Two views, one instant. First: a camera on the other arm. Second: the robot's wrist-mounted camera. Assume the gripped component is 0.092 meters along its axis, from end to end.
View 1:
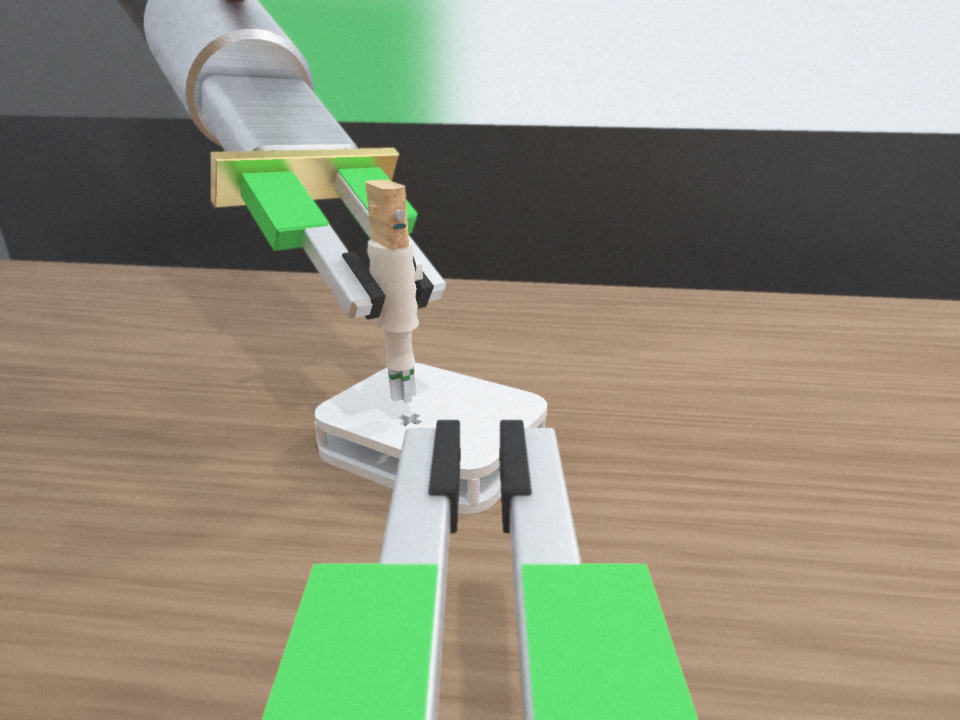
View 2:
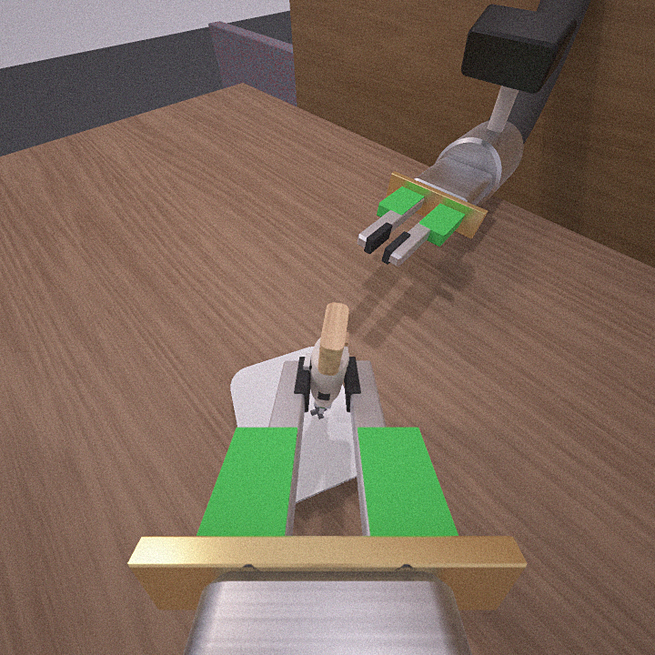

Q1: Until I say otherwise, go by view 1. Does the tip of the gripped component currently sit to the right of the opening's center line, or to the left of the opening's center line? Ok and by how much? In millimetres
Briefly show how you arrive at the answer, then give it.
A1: Tip at [403, 397], opening at [409, 419]
Gap along the axis ≈ 12.0 mm
Pushed straight in, it lands at [404, 421]
Its miss has a component of 5.3 px to the left
Scale that way ≈ 2.23 px/mm
Offset = 5.3 / 2.23 = 2.4 mm
Answer: 2.4 mm left
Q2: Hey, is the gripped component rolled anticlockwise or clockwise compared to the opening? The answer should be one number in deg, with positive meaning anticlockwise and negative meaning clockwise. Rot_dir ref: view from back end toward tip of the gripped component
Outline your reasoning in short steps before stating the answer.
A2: Across its tip, its midline runs from [392, 400] to [414, 394]
Matched to the opening, that would run from [396, 402] to [410, 392]
So it's rolled about 29° clockwise
Answer: -29
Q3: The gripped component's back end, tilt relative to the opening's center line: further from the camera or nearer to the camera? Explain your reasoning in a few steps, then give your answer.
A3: Tip at [403, 397]
50 mm back along its center line: [394, 290]
If it were straight, that would be at [399, 288]
The difference has a component of 1.9 px nearer to the camera
At about 0.7 px/mm, that's 1.9 / 0.7 = 2.7 mm
Its back end leans asin(2.7 / 50) = 3° that way, so its tip points further from the camera
Answer: Nearer
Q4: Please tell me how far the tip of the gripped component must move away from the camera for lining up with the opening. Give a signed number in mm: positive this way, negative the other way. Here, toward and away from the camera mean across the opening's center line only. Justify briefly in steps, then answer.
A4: View 1: tip at [403, 397], opening at [409, 419]
View 2: tip at [322, 405], opening at [318, 410]
Let g be the gap along the axis, d the offset away from view 1's camera, and s the offset to the right in view 1
s ≈ -2.4 mm
In view 1 it looks 9.9 mm out along the axis: 0.87 g + 0.49 d = 9.9
In view 2 it looks 2.8 mm out along the axis: 0.28 g - 0.76 d + 0.58 s = 2.8
Solving: g = 12.0 mm, d = -1.1 mm
Answer: +1.1
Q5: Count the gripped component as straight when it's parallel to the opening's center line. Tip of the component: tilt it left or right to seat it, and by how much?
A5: Left by 2°
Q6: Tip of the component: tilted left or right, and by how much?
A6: Right by 2°
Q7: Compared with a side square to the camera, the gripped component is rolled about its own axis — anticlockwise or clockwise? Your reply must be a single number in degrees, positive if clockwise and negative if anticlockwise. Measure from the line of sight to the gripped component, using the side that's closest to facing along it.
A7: -22
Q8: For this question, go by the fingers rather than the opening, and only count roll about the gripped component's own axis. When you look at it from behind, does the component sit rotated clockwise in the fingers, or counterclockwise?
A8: clockwise
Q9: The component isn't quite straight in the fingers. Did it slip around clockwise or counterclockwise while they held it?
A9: It slipped around clockwise, 8 degrees.
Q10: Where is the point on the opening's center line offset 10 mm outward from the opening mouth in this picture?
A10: [409, 400]
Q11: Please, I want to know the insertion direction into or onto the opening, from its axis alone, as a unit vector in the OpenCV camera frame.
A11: [-0.02, 0.92, 0.40]
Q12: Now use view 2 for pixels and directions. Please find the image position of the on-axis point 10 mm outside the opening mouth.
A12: [318, 406]
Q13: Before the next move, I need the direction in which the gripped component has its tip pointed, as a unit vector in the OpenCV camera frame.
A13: [-0.07, 0.56, 0.83]
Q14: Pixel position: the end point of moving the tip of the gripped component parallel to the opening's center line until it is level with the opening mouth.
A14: [322, 410]
